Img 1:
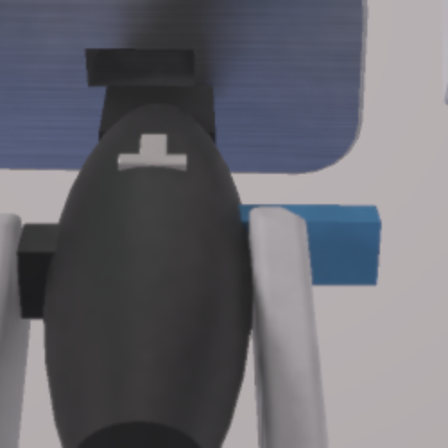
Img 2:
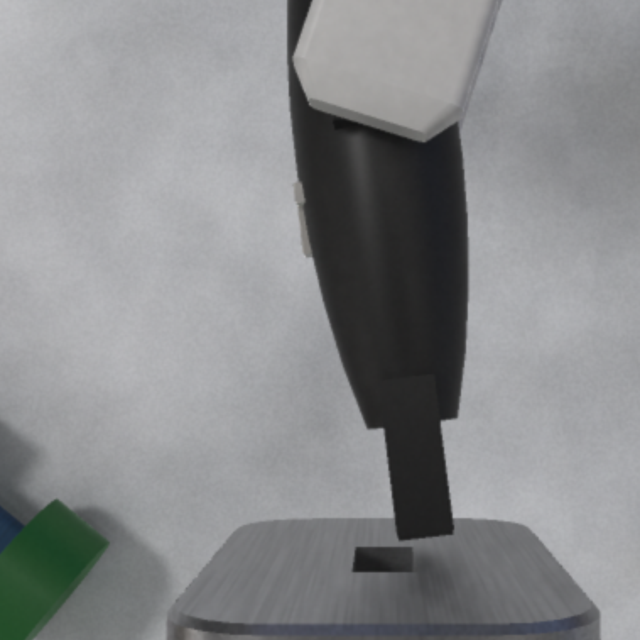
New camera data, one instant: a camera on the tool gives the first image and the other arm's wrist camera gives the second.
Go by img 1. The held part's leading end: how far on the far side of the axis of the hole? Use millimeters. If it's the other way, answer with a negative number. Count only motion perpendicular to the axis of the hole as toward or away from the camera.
2.4

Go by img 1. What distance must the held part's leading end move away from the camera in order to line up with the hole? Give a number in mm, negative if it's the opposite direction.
-2.4

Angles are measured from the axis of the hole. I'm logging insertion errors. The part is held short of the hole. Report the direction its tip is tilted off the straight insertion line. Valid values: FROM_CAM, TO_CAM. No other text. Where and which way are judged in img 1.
FROM_CAM

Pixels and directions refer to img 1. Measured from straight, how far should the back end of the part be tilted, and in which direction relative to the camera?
7°, away from the camera

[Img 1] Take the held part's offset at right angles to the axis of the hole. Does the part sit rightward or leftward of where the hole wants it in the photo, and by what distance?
Rightward, 2.4 mm

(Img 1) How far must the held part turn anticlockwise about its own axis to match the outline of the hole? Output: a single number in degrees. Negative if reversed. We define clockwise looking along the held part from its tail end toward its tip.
2

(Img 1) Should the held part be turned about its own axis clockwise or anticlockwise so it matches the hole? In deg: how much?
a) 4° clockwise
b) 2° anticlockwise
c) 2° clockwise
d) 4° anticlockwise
b

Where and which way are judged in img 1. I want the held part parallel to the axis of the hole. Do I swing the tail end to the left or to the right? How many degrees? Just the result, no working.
left, 2°

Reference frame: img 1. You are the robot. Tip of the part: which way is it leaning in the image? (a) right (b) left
b

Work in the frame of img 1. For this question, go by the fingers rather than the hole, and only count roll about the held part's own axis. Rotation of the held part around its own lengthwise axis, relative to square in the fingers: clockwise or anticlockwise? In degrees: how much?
clockwise, 2°

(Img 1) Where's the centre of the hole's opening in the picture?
x=140, y=68

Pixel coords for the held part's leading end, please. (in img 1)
x=160, y=103

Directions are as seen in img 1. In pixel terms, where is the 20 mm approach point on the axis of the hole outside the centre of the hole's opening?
x=113, y=192

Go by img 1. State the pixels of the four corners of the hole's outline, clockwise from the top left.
x=84, y=48, x=193, y=49, x=194, y=87, x=87, y=86

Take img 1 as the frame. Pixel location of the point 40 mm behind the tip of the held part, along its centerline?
x=145, y=372

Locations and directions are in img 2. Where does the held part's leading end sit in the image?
x=426, y=532

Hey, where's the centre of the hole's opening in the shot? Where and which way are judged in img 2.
x=384, y=559

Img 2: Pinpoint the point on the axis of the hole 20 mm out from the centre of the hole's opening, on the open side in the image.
x=382, y=257

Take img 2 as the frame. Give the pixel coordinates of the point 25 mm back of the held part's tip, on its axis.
x=380, y=173

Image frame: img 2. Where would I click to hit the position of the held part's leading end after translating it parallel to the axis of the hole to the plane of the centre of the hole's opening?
x=426, y=554

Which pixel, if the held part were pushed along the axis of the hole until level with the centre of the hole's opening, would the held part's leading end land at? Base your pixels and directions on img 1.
x=161, y=95

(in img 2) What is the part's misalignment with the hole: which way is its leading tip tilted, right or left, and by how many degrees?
Right, 7 degrees

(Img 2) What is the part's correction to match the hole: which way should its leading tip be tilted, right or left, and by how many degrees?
Left, 7 degrees
